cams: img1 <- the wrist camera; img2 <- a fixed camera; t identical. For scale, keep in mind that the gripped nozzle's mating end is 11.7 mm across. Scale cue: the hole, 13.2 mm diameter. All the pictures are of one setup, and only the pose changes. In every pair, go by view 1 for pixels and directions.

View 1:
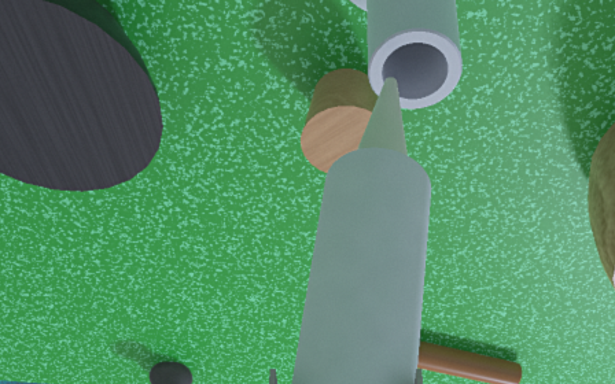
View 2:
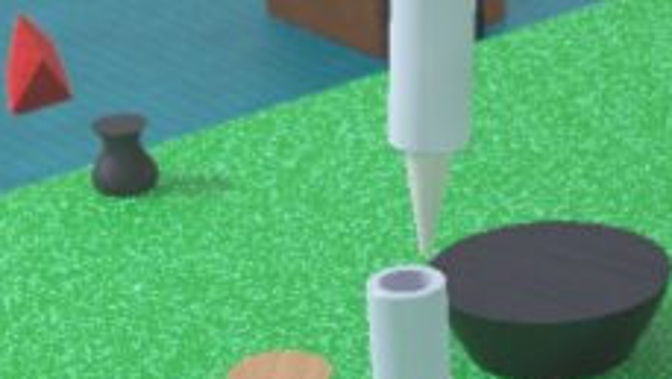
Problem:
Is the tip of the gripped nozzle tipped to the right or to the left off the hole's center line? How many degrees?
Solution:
6° right

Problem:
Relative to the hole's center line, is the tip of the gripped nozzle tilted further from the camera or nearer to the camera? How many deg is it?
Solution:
1° further
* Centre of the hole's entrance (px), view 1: (414, 72)

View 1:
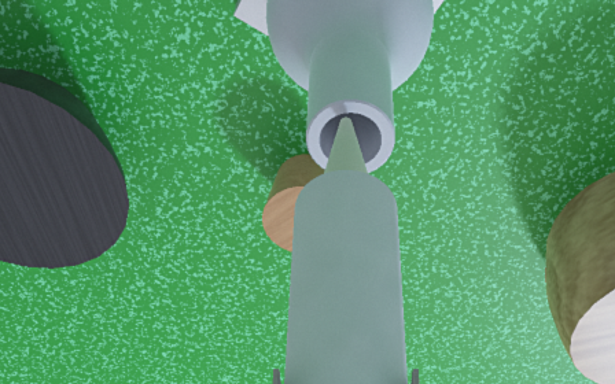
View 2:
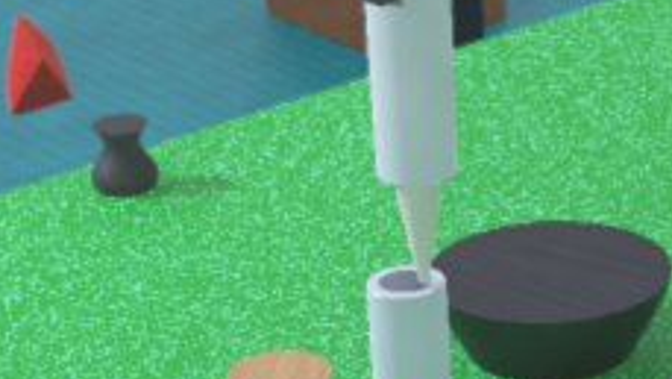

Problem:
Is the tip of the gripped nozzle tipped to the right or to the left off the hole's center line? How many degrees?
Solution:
0°

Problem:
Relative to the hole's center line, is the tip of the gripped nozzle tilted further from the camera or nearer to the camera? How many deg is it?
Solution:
0°
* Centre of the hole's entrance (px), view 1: (350, 140)

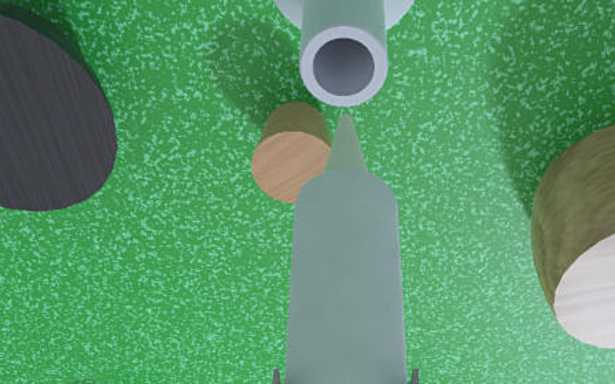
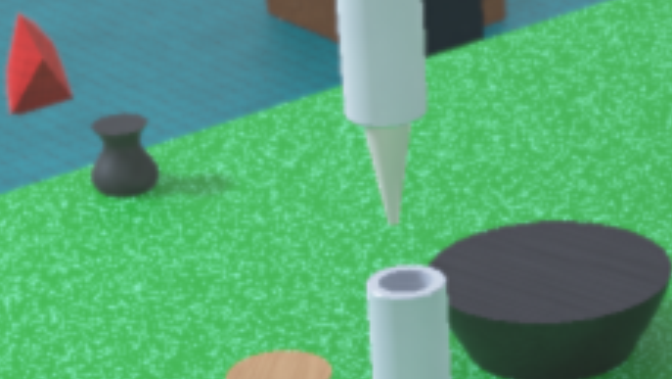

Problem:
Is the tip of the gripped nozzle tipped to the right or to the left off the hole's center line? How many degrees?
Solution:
0°

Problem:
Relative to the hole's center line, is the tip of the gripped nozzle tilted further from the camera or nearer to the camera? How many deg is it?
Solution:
0°
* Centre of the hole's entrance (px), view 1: (343, 67)

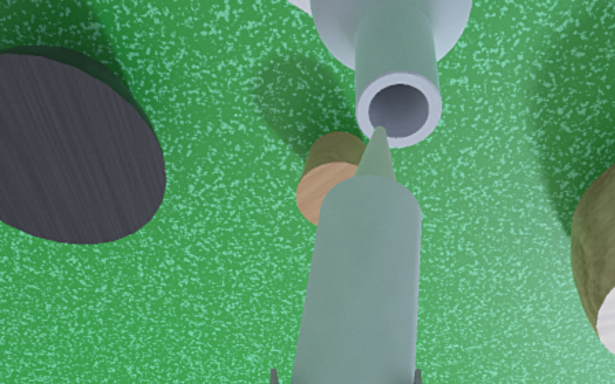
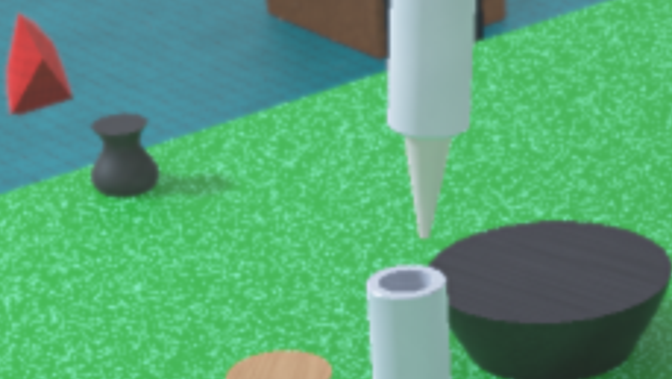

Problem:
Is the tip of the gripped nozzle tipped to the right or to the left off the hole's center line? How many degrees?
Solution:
5° right

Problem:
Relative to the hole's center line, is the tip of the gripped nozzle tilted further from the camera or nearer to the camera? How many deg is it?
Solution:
3° further
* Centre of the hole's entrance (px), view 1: (398, 111)

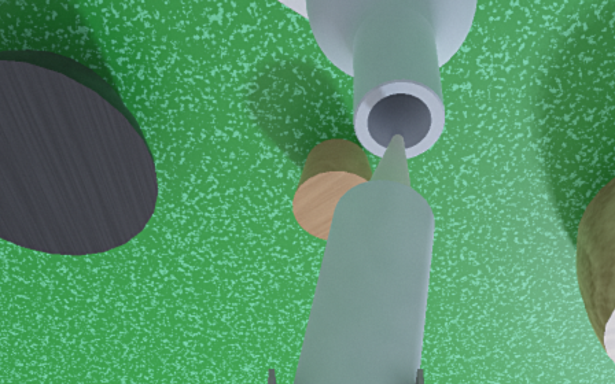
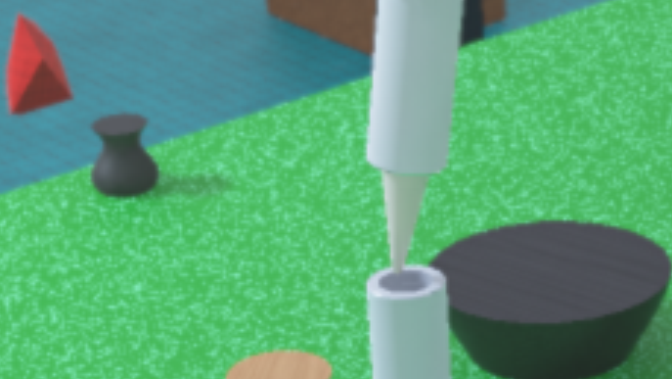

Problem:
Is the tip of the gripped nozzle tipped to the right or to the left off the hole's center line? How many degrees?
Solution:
7° right

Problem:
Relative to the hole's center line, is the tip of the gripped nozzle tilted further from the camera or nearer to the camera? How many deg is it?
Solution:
4° further
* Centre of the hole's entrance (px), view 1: (399, 122)

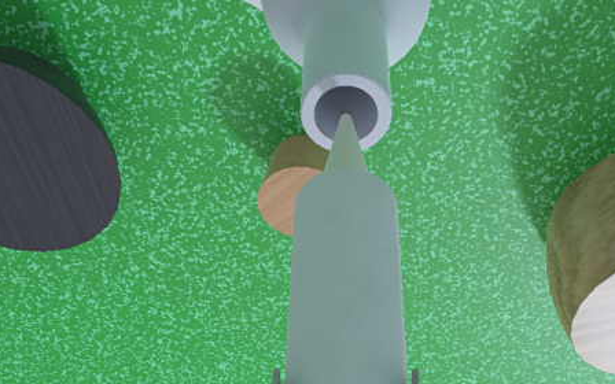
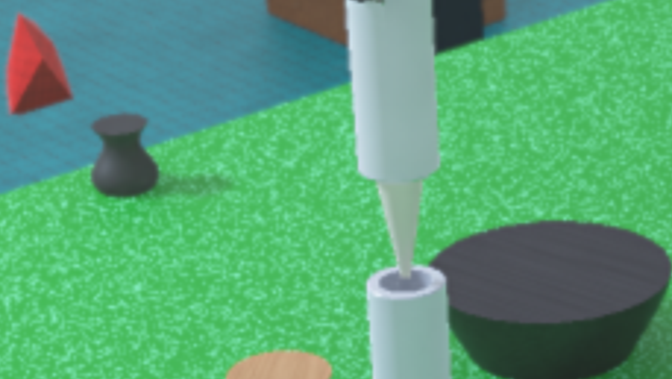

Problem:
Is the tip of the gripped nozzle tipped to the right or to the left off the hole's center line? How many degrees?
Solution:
0°

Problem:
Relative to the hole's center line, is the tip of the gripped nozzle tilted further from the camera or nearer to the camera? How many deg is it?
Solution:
0°
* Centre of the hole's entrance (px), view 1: (345, 115)
